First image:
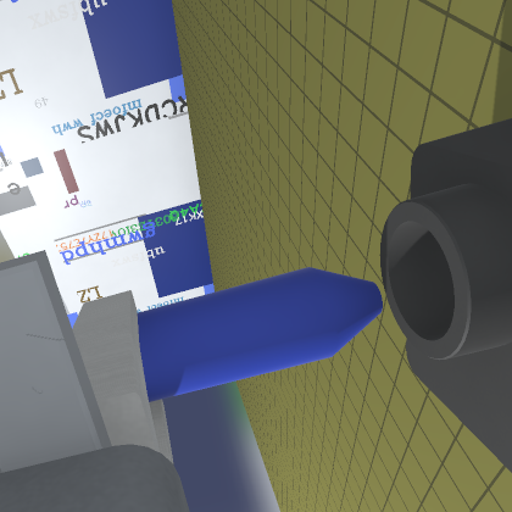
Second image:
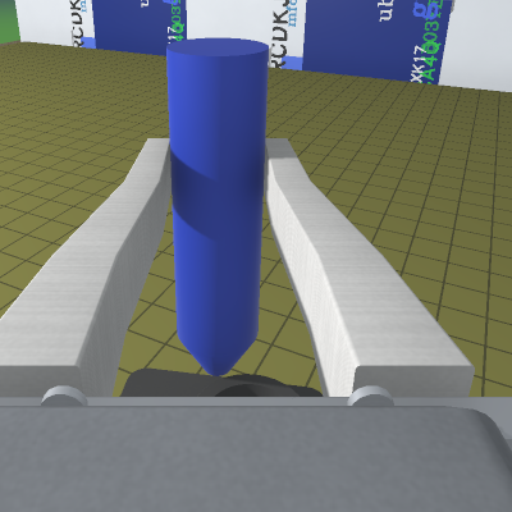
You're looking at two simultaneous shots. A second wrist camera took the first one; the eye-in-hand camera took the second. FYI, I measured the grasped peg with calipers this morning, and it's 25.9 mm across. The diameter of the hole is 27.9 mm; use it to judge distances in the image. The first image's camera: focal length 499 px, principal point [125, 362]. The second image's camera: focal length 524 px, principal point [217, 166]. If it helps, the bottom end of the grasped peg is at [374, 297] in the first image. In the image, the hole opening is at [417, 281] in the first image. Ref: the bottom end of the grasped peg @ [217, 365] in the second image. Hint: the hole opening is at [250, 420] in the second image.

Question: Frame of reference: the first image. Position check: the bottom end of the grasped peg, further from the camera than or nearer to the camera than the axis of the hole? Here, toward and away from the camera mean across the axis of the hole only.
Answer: Further
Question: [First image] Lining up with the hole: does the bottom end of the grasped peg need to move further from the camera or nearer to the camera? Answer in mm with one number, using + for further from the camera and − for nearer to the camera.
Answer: -22.8
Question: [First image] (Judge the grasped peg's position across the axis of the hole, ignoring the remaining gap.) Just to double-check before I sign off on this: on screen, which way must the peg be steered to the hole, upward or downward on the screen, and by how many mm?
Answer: Upward, 1.2 mm
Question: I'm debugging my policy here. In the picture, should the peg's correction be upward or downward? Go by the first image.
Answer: Upward
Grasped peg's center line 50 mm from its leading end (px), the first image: [197, 343]
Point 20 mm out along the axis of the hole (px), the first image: [330, 304]
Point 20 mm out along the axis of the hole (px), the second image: [252, 368]
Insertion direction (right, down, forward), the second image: [0.00, 0.92, 0.39]
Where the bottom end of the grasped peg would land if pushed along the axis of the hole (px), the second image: [217, 368]
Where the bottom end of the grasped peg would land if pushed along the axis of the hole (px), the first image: [378, 296]
